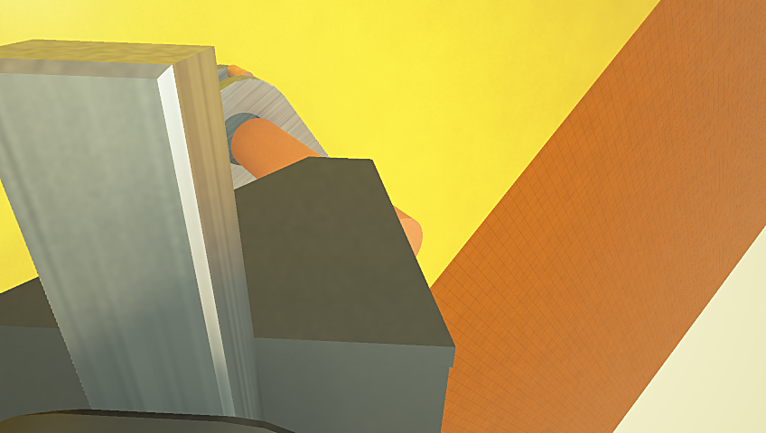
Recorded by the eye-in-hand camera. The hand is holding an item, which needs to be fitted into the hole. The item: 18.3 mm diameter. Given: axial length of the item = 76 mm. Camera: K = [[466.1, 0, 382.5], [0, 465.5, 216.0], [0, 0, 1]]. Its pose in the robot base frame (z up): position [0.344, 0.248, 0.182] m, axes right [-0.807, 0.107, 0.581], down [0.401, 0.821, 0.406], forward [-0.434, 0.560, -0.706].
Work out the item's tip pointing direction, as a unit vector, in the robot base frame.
[0.04, -0.08, -1.00]
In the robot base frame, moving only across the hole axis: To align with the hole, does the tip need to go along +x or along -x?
+x
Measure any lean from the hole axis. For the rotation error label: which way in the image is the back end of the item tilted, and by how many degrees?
Right, 3°
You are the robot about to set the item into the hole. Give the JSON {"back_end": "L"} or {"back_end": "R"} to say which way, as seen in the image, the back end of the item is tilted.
{"back_end": "R"}
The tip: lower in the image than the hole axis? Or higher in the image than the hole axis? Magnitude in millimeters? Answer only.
1 mm lower
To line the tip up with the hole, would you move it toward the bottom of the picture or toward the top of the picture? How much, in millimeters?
1 mm up
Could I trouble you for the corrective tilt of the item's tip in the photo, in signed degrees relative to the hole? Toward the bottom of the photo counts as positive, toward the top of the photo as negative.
+4°
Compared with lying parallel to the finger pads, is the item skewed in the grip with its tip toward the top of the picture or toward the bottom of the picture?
Up
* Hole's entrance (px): [244, 139]
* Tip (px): [256, 143]
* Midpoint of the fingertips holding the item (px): [341, 204]
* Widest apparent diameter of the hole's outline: 54 px
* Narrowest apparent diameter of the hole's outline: 51 px
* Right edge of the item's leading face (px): [279, 137]
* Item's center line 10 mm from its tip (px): [269, 153]
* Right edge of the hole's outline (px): [269, 134]
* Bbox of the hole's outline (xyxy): [216, 112, 269, 165]
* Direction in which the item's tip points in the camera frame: [-0.62, -0.45, 0.64]
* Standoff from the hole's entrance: 2 mm
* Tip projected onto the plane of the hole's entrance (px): [253, 141]
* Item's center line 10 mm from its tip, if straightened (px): [268, 152]
